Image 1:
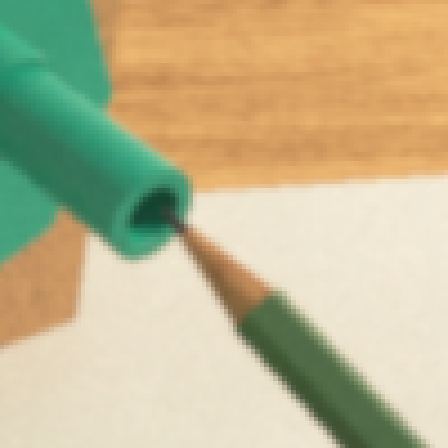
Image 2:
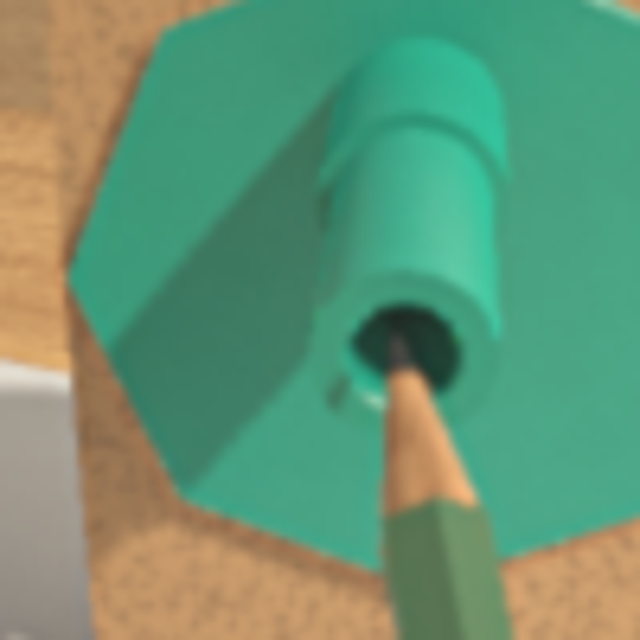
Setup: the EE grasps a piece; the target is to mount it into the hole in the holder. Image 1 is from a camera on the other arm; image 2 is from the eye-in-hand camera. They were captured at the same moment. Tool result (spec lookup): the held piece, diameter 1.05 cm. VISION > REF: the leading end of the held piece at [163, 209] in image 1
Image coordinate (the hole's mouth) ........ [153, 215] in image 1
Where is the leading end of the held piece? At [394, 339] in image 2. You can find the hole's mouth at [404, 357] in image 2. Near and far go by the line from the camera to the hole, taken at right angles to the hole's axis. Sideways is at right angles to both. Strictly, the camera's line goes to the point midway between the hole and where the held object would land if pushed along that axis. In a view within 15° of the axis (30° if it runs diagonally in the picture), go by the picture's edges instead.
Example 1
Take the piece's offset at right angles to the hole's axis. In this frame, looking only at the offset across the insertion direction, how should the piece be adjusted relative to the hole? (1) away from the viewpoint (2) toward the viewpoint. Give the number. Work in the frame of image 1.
1
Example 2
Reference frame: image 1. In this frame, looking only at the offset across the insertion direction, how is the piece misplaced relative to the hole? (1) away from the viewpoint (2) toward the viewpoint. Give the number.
2
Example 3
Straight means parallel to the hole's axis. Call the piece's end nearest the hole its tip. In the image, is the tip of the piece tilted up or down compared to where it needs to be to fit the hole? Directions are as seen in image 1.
up
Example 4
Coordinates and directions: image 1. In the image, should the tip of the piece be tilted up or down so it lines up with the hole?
down
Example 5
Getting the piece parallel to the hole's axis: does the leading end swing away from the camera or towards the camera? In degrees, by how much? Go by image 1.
Away, 23°
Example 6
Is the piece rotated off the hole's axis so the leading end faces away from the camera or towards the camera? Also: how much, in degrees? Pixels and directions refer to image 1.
Towards, 23°
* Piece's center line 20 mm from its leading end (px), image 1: [247, 299]
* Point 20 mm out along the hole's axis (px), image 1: [234, 280]
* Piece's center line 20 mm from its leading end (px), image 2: [428, 512]
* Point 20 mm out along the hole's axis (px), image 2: [398, 462]
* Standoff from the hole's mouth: 3 mm
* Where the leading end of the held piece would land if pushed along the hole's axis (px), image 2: [395, 325]
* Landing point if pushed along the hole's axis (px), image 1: [152, 200]
